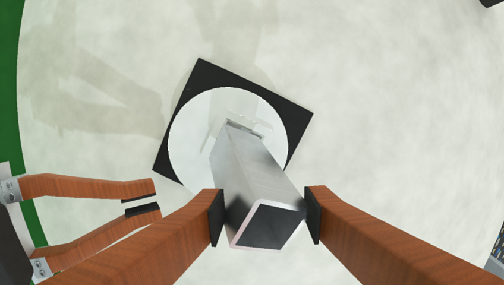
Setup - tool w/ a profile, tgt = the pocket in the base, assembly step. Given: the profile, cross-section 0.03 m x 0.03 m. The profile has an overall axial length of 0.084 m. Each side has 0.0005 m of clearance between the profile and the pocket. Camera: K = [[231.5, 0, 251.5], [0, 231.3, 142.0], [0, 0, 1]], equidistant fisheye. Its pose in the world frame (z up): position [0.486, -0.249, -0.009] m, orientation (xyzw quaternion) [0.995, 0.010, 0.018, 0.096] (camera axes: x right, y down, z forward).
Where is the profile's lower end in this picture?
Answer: [234, 148]
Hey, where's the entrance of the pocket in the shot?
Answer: [236, 146]
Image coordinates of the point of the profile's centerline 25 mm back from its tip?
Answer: [241, 165]
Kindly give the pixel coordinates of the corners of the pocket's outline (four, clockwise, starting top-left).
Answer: [227, 120], [262, 137], [245, 170], [211, 155]
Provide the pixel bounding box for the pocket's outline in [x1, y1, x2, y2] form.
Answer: [211, 120, 262, 170]
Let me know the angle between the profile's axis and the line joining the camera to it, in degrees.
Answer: 28
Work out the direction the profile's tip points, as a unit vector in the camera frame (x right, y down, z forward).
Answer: [-0.26, -0.41, 0.87]
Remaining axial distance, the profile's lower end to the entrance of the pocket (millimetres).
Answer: Can't tell exactly from nearly end-on: probably 9 to 28 mm. A side view would help.
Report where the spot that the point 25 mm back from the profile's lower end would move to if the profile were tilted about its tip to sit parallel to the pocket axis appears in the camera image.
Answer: [232, 157]
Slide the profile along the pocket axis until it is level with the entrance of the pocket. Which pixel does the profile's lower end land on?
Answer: [234, 144]
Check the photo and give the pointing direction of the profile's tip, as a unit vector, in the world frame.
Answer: [-0.23, 0.23, -0.95]
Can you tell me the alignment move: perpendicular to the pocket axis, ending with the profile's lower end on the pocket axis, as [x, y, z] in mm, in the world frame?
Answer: [1.4, -1.5, 0.0]
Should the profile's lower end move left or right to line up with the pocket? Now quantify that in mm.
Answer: 1.4 mm right
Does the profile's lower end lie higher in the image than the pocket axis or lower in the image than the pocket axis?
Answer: higher
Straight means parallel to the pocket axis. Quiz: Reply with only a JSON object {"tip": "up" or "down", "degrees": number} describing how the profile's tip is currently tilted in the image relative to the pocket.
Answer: {"tip": "up", "degrees": 13}
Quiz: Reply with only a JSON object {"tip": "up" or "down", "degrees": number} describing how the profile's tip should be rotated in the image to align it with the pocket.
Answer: {"tip": "down", "degrees": 13}
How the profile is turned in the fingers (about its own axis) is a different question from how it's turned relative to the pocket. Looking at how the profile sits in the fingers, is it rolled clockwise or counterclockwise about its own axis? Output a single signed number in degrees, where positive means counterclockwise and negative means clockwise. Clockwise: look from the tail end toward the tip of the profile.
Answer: -30
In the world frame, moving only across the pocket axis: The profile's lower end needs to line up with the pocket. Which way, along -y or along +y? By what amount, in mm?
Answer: 1.5 mm -y
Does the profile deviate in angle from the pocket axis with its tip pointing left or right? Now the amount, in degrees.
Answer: 13 deg left
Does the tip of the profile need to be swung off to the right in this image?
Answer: Yes.
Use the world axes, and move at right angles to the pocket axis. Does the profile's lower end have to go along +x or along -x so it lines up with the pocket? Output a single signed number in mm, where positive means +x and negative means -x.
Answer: 1.4
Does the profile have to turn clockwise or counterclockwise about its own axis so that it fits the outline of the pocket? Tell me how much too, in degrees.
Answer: 1 deg clockwise
